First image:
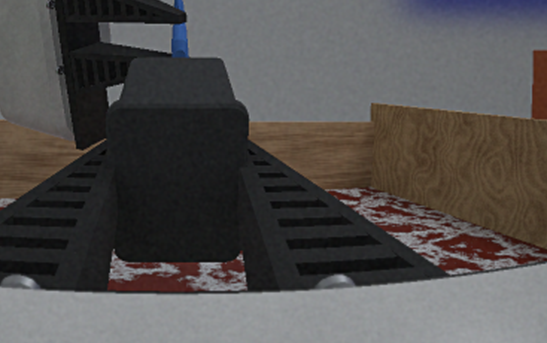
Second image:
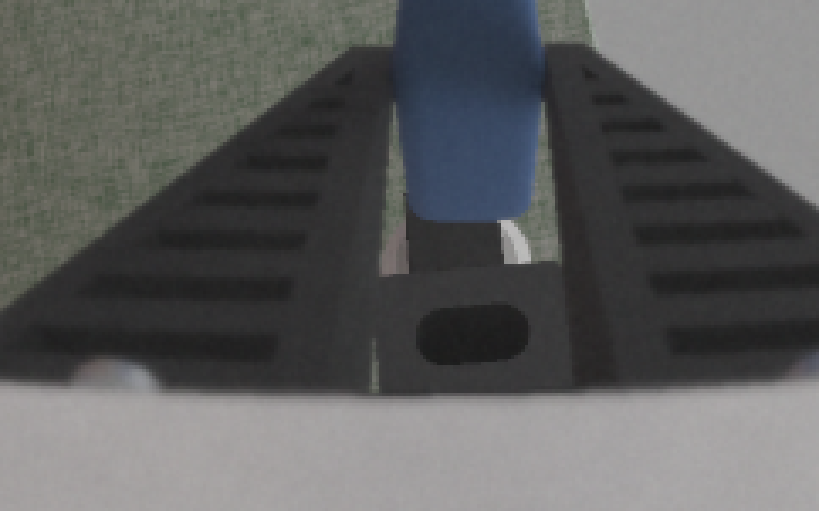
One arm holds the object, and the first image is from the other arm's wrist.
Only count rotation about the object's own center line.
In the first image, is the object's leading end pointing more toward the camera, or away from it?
toward
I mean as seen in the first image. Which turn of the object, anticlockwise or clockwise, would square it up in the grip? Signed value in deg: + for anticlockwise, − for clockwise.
0.0
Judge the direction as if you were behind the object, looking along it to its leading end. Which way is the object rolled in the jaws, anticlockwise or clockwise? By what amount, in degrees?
0.0°
